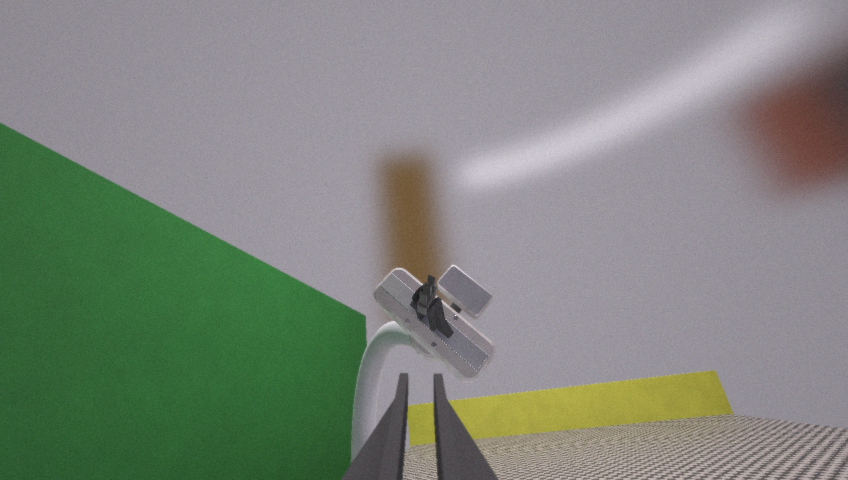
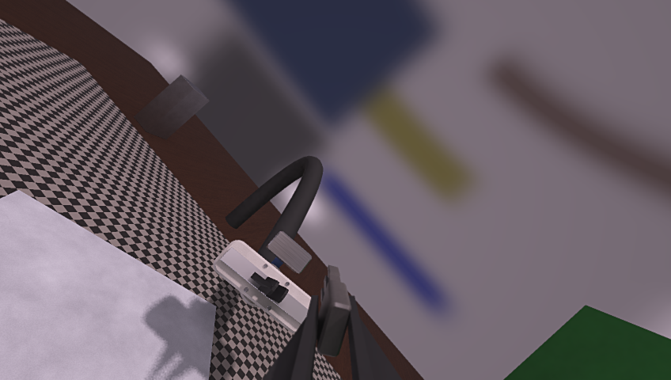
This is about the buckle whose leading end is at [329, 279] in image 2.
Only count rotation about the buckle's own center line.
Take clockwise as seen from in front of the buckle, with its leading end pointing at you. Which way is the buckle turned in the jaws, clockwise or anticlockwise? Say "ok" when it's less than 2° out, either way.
anticlockwise
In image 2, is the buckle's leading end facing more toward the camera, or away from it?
away
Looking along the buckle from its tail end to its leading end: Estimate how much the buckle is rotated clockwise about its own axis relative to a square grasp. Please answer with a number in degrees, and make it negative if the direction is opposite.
16
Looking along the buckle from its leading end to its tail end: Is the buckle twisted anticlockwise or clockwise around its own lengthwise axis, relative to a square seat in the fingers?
anticlockwise
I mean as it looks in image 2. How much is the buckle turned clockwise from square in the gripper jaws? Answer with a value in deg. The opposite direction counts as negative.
16
